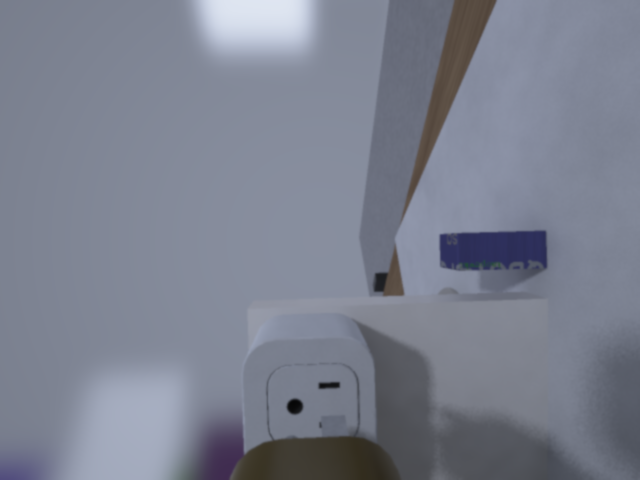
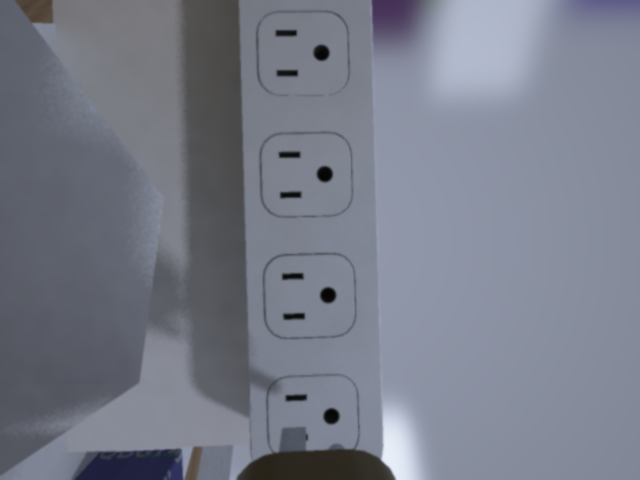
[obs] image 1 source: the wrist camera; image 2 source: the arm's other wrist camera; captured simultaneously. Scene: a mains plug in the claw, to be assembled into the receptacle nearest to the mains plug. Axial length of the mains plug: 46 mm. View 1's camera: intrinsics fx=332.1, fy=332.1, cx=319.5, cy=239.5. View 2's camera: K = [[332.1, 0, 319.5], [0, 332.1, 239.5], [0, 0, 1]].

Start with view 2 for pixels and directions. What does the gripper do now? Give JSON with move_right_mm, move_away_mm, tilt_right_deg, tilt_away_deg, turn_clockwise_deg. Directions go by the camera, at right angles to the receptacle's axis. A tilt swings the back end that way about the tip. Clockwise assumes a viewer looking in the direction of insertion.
{"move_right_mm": -0.2, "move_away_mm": 0.1, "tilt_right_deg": 0, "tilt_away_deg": -1, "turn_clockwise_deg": 0}
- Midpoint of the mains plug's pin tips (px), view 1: [314, 442]
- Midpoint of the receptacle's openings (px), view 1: [313, 405]
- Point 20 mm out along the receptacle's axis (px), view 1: [314, 447]
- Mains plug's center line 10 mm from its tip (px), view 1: [314, 469]
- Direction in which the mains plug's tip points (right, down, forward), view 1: [-0.03, -0.02, 1.00]
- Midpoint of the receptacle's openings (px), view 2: [313, 417]
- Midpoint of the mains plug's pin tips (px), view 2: [314, 452]
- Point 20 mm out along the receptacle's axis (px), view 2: [313, 458]
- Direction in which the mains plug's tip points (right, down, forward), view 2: [-0.03, -0.02, 1.00]
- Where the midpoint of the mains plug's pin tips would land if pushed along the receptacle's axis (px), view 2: [313, 416]
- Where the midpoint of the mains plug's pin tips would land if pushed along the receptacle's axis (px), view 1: [313, 406]
